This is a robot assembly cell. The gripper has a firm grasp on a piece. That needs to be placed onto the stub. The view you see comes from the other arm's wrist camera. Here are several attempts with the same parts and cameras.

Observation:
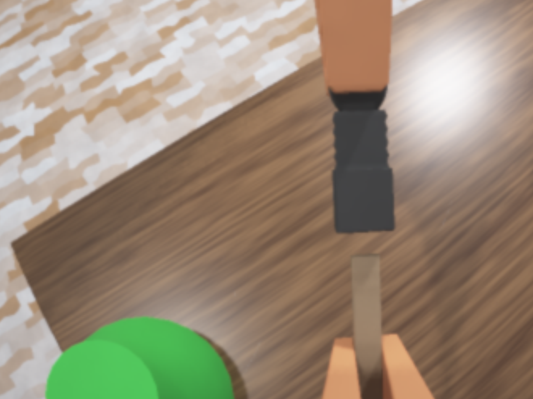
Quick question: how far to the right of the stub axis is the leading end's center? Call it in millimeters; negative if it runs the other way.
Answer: 0.0
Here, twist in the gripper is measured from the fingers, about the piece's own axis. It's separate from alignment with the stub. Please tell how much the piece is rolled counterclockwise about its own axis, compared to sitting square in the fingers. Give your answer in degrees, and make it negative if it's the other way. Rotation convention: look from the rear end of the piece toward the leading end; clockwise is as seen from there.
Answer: 0.0
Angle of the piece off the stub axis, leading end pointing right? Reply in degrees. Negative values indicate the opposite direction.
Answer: 0.0
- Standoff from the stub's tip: 4.8 mm

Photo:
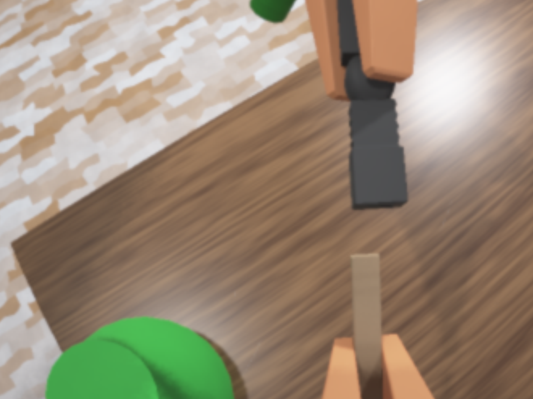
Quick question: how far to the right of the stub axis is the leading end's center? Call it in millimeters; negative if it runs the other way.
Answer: 3.1
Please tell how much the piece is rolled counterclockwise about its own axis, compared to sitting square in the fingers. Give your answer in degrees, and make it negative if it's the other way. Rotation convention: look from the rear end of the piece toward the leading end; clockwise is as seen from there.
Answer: -28.0
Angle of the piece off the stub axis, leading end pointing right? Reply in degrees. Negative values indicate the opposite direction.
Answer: 1.6
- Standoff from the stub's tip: 8.0 mm

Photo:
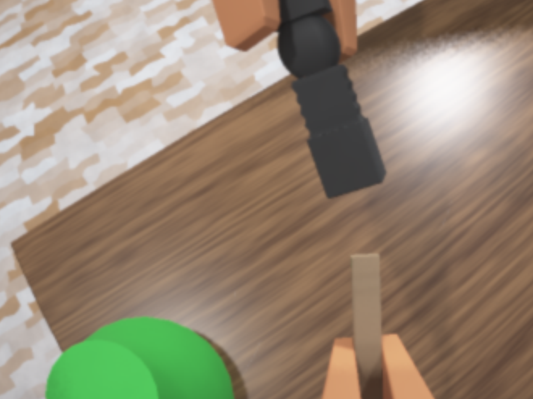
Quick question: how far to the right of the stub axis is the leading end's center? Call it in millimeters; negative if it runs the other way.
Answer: -0.7
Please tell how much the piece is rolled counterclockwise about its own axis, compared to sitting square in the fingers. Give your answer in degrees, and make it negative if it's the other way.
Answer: 26.9
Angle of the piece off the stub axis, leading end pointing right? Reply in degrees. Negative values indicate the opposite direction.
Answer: 16.6
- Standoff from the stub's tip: 12.7 mm

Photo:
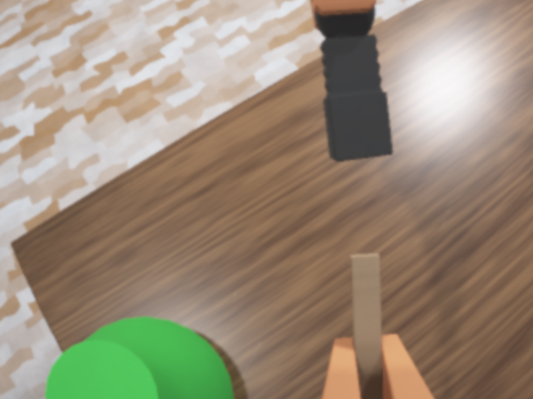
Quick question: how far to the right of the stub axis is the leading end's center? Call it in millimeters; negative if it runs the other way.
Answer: 0.0
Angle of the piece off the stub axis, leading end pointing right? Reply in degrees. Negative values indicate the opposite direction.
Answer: 3.7
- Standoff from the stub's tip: 18.1 mm

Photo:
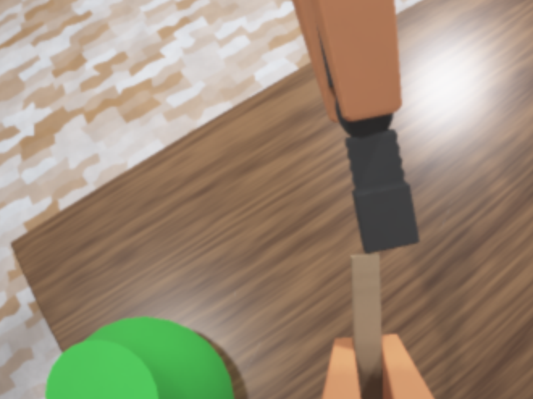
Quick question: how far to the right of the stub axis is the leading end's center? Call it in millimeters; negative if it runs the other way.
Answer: 4.8
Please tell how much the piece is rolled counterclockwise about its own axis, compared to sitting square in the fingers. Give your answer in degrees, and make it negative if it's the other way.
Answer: -10.3
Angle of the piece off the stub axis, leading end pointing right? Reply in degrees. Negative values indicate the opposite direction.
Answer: 8.3
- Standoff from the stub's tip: 1.1 mm

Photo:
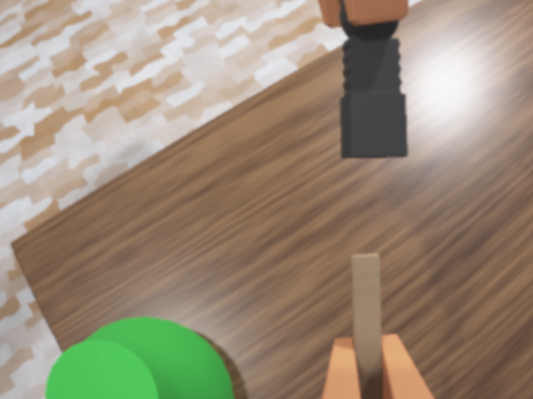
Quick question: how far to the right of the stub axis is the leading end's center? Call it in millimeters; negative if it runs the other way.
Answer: 2.3
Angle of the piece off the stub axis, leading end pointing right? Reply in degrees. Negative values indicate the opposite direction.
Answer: -1.3
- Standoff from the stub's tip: 17.8 mm

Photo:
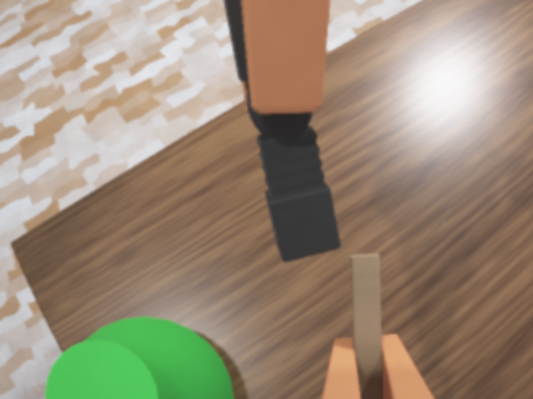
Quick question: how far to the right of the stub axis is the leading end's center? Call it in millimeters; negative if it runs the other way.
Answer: -10.0
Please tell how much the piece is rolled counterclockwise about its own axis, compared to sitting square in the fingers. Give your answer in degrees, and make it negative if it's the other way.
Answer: -0.8
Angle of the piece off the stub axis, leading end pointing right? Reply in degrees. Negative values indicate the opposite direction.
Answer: 7.4
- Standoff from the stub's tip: 2.2 mm

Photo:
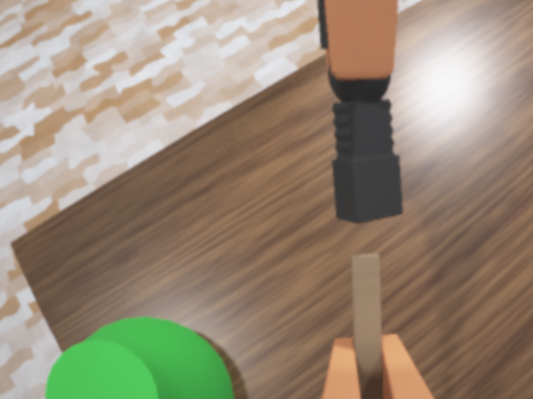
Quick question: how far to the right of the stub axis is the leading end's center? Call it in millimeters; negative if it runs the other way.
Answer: 1.1
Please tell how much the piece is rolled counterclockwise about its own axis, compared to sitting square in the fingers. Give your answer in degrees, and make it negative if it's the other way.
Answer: 27.7
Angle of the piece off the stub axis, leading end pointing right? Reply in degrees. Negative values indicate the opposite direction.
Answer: 1.5
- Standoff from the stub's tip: 6.9 mm
